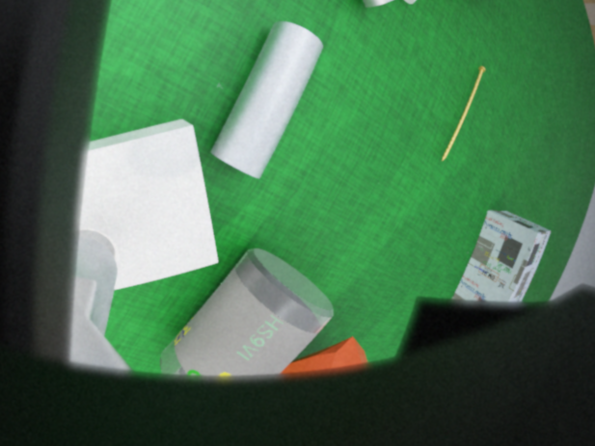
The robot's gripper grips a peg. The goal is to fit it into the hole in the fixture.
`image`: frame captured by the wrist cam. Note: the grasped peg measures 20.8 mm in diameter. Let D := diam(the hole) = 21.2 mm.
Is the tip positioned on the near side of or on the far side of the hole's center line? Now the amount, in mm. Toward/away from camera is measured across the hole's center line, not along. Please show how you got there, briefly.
Tip at (83, 269), hole at (86, 256)
Gap along the axis ≈ 18.9 mm
Pushed straight in, it lands at (86, 241)
Its miss has a component of 15.7 px to the near side
Scale that way ≈ 2.39 px/mm
Offset = 15.7 / 2.39 = 6.6 mm
=> 6.6 mm to the near side
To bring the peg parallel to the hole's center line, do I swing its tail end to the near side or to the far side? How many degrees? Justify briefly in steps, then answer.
Tip at (83, 269)
10 mm back along its center line: (77, 282)
If it were straight, that would be at (81, 288)
The difference has a component of 5.1 px to the near side
At about 2.83 px/mm, that's 5.1 / 2.83 = 1.8 mm
Its tail end leans asin(1.8 / 10) = 10° that way, so its tip points to the far side
=> 10° to the far side
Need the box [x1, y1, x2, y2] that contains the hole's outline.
[57, 231, 115, 280]
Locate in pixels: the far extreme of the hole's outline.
(84, 280)
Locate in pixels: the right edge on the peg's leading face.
(117, 274)
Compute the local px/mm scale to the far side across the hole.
2.3
